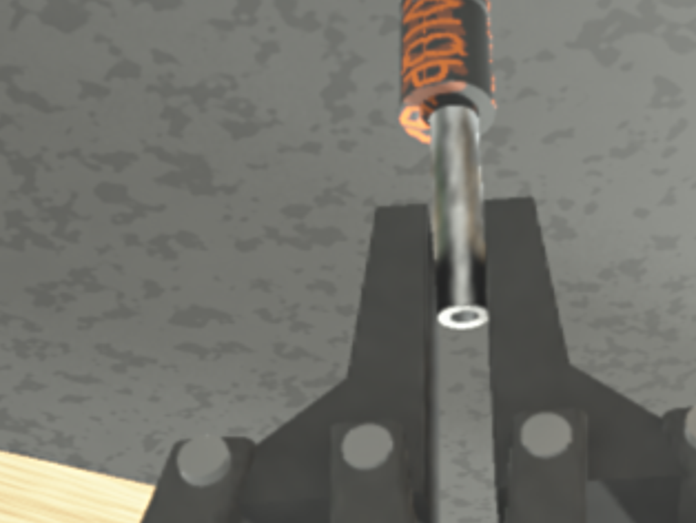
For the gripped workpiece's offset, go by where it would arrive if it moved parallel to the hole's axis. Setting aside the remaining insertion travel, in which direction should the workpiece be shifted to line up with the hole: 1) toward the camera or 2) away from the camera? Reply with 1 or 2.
2

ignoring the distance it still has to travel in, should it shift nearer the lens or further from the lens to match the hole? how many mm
further from the lens, 0.8 mm

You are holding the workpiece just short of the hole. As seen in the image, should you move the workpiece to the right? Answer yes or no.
No

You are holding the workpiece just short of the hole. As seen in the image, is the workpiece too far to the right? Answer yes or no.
Yes

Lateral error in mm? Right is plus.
0.7 mm

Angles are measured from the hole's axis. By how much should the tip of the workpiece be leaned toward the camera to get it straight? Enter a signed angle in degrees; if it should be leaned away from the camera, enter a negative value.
-6°
